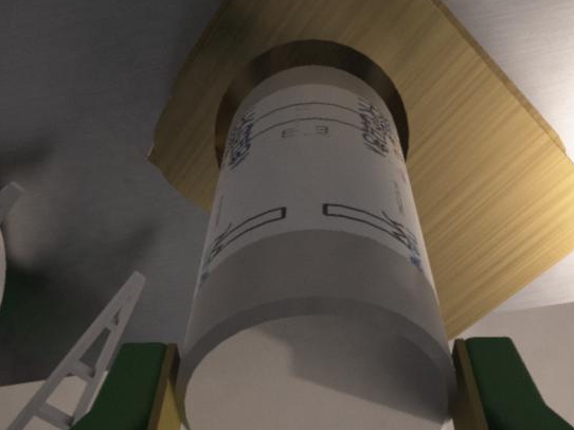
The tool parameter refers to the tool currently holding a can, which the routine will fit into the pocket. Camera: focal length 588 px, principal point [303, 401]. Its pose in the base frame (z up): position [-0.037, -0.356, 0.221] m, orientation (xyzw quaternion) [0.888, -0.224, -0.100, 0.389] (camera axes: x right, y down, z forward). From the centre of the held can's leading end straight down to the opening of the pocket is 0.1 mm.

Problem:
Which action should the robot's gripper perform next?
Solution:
It's lined up and straight, so push it straight in.
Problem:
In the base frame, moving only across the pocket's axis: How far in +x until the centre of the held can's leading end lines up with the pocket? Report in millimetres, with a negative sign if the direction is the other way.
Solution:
+0.8
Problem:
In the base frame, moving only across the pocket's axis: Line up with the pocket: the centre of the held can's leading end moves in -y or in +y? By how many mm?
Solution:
2.1 mm +y
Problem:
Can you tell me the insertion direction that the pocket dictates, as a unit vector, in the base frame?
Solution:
[0.00, 0.00, -1.00]
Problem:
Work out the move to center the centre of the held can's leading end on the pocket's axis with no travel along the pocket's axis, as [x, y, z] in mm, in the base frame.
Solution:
[0.8, 2.1, 0.0]
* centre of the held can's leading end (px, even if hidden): [312, 156]
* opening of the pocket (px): [311, 148]
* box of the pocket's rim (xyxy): [214, 39, 408, 234]
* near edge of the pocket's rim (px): [309, 39]
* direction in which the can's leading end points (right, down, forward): [0.00, -0.74, 0.68]
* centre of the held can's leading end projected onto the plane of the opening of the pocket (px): [312, 155]
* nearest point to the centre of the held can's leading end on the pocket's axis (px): [311, 149]
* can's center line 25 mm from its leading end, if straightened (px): [312, 197]
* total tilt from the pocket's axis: 0°
